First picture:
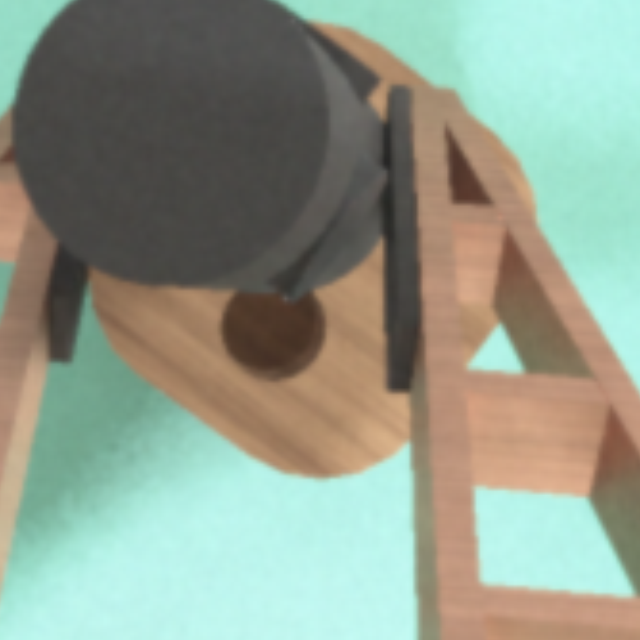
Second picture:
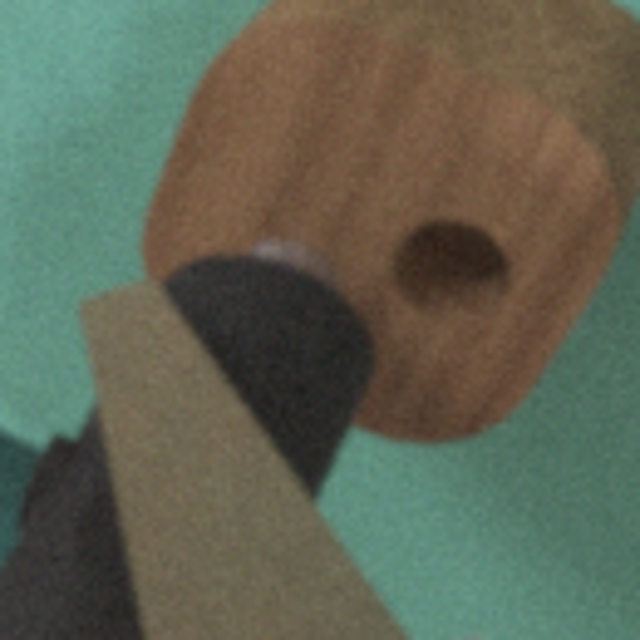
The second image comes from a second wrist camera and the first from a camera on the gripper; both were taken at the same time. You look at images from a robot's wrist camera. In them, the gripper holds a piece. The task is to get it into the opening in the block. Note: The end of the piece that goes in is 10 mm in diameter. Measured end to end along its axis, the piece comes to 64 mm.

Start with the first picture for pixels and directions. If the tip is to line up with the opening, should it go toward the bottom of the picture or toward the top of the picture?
down
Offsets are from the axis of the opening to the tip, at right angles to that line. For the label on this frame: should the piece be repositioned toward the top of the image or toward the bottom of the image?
Bottom
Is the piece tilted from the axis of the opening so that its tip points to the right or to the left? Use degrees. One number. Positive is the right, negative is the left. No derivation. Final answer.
14
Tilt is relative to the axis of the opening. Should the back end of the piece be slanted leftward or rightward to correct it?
It should be slanted rightward.
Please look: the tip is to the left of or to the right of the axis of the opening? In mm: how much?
right, 2.2 mm
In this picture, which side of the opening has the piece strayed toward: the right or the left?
It has strayed toward the right.
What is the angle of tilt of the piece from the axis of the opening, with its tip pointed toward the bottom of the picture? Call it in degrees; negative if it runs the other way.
6
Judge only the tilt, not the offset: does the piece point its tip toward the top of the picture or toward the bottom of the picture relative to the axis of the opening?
down
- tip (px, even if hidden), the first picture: (297, 184)
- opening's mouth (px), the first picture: (273, 327)
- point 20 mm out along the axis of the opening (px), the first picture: (297, 351)
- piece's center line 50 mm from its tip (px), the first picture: (205, 141)
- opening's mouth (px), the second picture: (450, 272)
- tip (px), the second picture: (293, 277)
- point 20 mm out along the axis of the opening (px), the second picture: (389, 376)
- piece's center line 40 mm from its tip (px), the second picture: (135, 586)
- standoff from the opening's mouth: 1.4 mm
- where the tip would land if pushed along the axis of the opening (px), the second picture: (298, 271)
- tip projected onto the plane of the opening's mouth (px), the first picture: (295, 184)
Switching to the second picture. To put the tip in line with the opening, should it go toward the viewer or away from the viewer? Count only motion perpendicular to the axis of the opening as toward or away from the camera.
toward
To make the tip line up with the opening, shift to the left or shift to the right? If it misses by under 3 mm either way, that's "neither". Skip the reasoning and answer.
right
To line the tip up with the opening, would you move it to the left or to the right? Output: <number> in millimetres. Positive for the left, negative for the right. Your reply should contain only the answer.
-11.9
